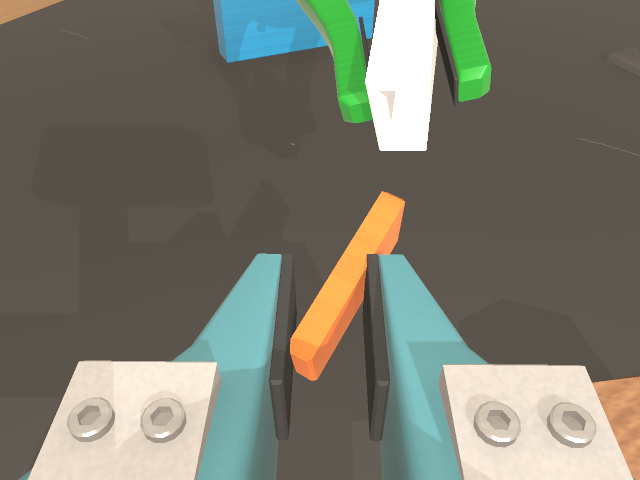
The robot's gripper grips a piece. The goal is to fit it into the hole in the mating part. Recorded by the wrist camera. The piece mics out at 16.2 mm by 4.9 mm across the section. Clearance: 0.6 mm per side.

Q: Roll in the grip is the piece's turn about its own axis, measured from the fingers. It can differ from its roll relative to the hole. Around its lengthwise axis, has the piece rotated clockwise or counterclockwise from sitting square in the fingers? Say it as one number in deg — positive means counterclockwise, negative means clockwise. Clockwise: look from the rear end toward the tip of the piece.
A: 2
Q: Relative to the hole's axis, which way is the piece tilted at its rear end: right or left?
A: Left
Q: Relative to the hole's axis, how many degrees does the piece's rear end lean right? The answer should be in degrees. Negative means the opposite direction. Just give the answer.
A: -20
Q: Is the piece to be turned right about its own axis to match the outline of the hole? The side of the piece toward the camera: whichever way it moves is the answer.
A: No
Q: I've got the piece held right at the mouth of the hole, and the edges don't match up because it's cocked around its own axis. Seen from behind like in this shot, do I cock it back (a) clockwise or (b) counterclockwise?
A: b
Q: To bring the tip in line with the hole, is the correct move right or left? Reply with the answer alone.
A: Left
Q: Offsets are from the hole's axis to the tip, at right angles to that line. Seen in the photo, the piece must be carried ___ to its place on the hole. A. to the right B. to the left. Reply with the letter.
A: B
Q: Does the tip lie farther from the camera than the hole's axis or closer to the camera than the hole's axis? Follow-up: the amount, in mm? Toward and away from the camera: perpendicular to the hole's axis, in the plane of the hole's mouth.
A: 5.8 mm farther
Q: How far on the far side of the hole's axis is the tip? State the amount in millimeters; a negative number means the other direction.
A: 5.8
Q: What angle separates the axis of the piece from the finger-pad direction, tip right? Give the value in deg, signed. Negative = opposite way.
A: 30
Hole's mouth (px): (397, 119)
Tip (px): (392, 214)
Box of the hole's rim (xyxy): [377, 90, 415, 145]
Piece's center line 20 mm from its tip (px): (344, 295)
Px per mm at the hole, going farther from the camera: 3.1
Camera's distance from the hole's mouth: 11.4 cm
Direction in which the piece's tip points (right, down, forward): [0.51, -0.78, 0.37]
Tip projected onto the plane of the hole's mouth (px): (402, 137)
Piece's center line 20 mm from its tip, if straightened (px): (379, 307)
